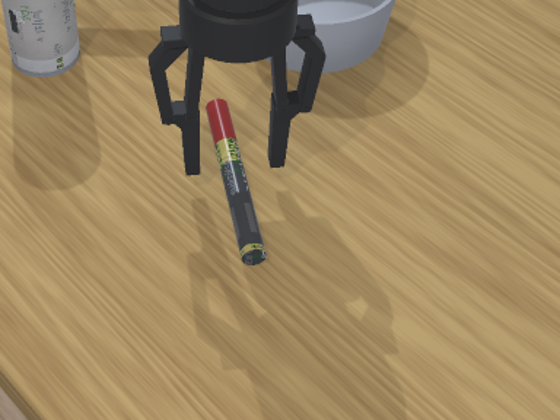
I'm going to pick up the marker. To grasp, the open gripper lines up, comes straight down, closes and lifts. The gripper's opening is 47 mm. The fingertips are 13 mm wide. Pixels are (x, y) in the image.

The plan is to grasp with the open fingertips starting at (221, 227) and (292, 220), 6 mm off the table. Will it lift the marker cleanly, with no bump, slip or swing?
Yes.
